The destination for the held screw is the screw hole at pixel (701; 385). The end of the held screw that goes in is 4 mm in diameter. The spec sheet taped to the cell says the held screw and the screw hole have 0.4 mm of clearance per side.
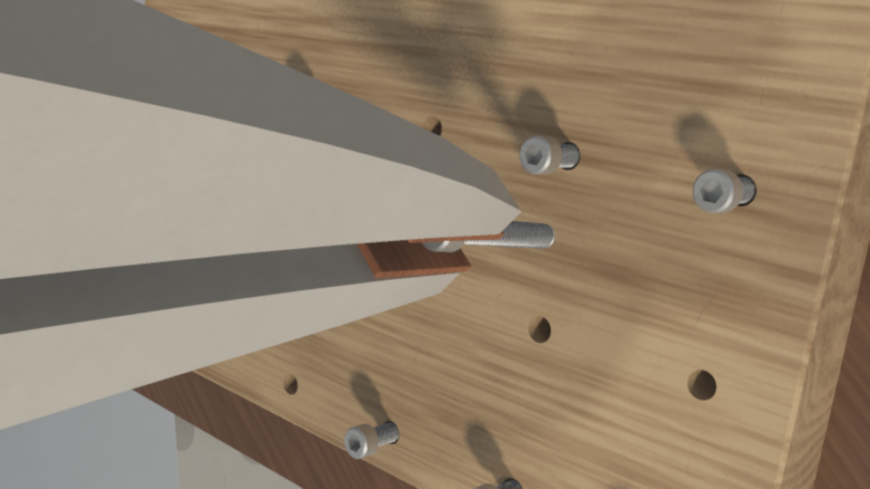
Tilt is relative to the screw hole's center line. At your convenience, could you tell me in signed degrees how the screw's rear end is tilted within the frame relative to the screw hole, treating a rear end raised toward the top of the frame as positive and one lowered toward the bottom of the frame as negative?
+5.4°
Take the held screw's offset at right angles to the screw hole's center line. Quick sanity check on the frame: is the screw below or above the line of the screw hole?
Above
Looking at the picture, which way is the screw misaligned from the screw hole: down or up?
Up
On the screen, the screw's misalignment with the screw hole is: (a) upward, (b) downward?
(a) upward
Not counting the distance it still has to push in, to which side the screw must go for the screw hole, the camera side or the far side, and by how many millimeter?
To the camera side, 12.5 mm.
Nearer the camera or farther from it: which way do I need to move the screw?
Nearer the camera.
